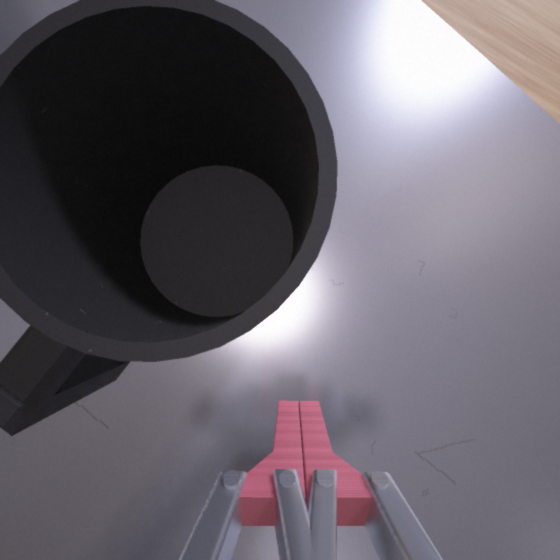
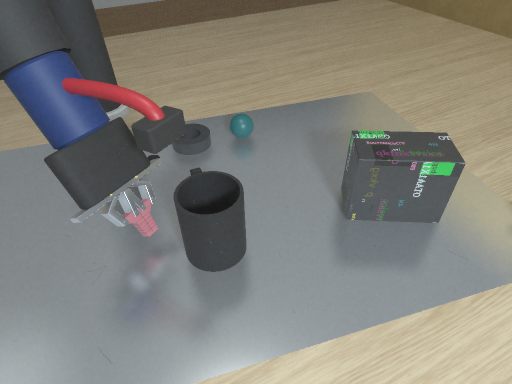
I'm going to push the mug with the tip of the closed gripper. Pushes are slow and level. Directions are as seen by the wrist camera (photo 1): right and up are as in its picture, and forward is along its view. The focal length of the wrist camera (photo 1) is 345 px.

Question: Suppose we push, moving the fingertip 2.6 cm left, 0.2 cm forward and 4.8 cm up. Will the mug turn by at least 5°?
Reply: No

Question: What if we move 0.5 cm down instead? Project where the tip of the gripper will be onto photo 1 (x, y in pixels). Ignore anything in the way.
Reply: (297, 429)

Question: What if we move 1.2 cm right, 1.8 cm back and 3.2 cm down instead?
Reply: (338, 538)
